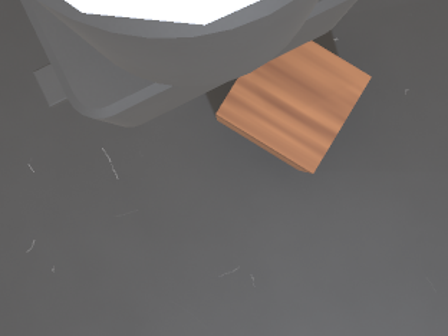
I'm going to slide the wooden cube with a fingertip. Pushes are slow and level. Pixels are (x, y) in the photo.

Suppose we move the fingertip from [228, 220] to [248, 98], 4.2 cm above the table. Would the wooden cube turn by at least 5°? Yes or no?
Yes
